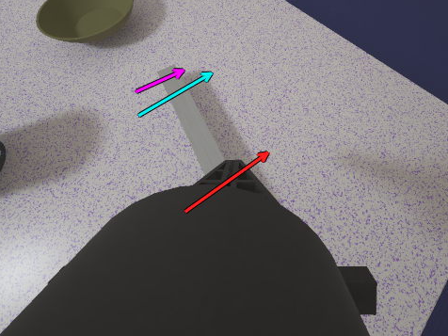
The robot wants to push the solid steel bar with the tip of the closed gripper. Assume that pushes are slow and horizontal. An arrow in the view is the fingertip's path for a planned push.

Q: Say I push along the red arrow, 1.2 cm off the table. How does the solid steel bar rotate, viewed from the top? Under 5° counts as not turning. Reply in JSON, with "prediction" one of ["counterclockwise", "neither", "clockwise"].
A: {"prediction": "counterclockwise"}
